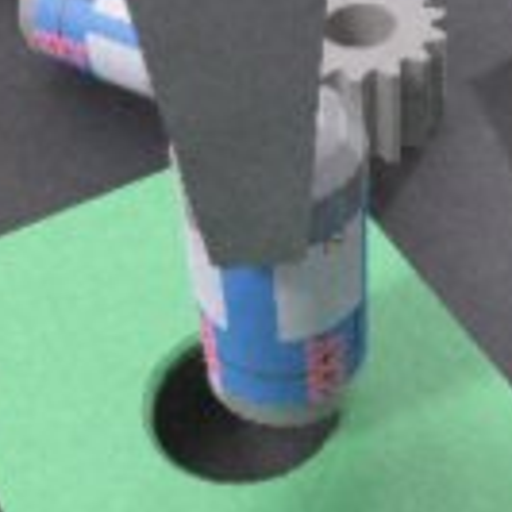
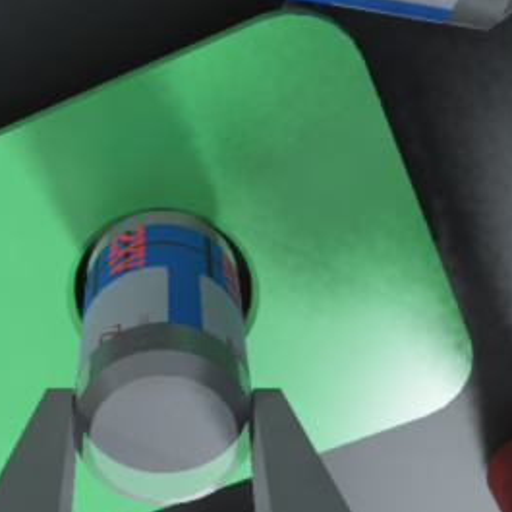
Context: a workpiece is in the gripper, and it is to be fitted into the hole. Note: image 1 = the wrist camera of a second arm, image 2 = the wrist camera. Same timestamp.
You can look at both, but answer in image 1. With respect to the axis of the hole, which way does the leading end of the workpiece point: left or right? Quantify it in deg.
Left, 1.2 degrees
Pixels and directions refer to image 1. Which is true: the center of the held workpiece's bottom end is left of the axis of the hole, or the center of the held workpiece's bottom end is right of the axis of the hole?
Right
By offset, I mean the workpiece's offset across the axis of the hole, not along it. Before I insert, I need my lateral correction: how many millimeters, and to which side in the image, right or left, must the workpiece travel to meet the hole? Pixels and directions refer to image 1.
6 mm, left
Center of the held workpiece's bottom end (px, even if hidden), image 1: (288, 369)
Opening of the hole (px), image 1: (244, 398)
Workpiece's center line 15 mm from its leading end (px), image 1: (281, 293)
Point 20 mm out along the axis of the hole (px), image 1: (226, 297)
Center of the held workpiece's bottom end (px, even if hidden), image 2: (162, 274)
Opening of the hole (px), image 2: (162, 296)
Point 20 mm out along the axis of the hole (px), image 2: (161, 370)
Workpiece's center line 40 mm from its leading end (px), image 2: (163, 435)
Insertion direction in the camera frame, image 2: [0.02, -0.53, 0.85]
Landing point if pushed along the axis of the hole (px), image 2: (162, 257)
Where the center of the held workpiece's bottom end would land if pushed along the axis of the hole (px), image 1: (291, 393)
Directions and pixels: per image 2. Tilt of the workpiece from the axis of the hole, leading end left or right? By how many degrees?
Left, 1.0 degrees
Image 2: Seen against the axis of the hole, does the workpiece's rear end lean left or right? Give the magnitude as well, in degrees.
Right, 1.0 degrees
